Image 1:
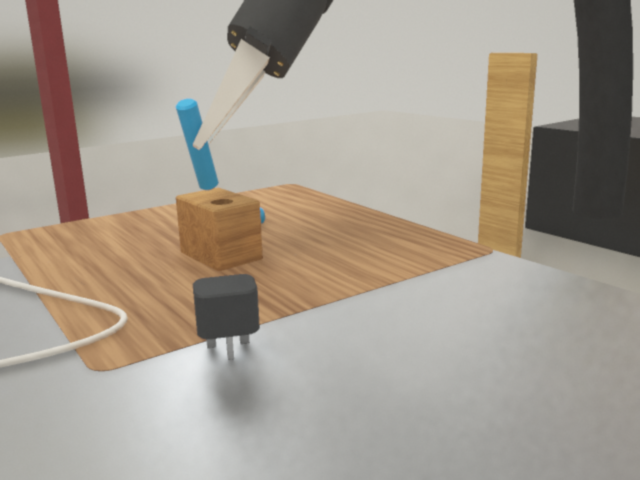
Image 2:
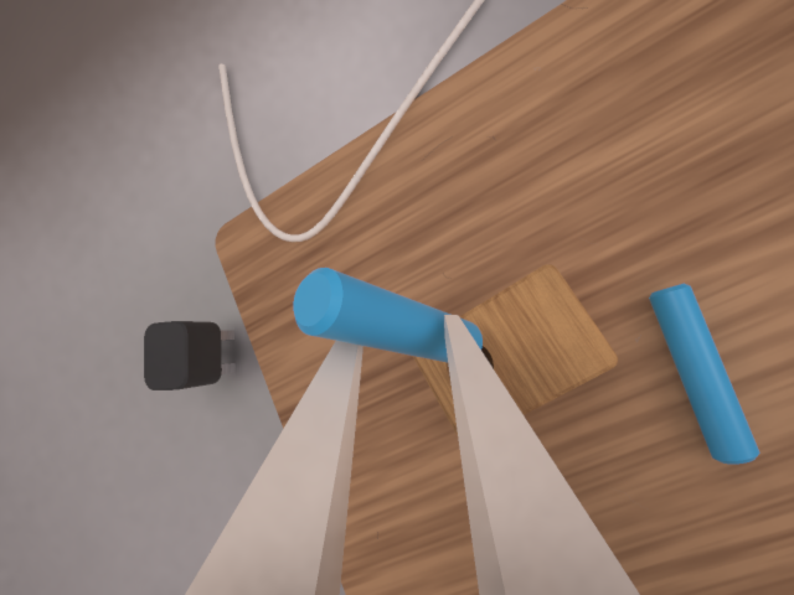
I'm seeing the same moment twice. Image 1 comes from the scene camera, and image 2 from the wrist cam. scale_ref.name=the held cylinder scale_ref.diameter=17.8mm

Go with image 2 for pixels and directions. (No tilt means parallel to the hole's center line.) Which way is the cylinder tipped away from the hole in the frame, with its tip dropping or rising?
dropping
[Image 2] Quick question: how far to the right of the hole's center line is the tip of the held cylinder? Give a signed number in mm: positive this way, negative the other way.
0.2
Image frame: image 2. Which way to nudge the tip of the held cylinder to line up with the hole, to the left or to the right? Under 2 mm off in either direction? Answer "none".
none
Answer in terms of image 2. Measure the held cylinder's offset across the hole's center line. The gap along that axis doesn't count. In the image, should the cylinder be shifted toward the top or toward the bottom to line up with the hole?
Toward the bottom
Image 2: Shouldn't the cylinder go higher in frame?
No
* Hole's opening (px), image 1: (221, 201)
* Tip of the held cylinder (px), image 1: (209, 185)
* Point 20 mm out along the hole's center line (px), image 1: (220, 179)
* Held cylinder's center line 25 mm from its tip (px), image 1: (202, 161)
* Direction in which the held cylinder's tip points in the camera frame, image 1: [0.12, 0.77, 0.62]
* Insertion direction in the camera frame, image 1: [0.02, 0.95, 0.31]
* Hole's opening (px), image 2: (469, 365)
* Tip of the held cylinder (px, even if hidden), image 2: (464, 343)
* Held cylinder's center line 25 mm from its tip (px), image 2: (430, 333)
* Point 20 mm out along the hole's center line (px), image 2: (462, 369)
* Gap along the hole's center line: 15.0 mm
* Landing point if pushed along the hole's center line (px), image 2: (469, 342)
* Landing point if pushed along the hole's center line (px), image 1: (210, 202)
